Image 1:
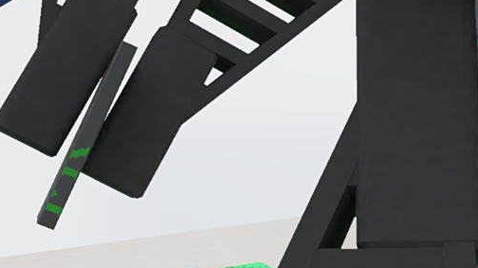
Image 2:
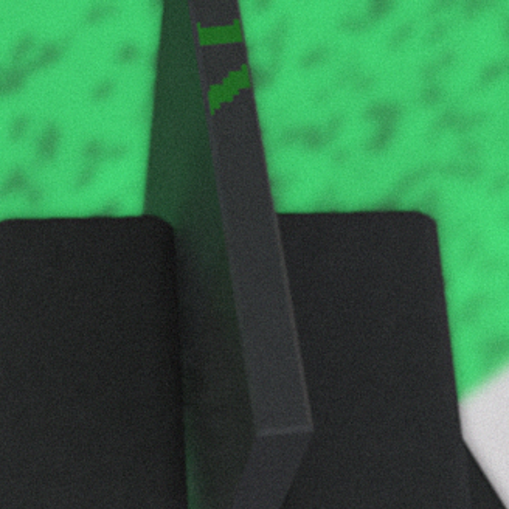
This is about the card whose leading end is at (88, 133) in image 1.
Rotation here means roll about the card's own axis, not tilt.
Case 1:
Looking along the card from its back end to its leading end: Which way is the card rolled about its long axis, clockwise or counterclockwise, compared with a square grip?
clockwise

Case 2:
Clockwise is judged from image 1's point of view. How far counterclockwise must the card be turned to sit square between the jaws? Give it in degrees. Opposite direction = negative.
-4.8

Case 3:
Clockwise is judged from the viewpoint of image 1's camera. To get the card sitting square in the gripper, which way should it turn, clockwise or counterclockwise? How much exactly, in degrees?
clockwise, 4.8°

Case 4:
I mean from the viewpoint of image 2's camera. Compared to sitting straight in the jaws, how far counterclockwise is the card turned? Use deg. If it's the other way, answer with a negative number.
4.8

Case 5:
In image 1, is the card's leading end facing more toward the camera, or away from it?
toward
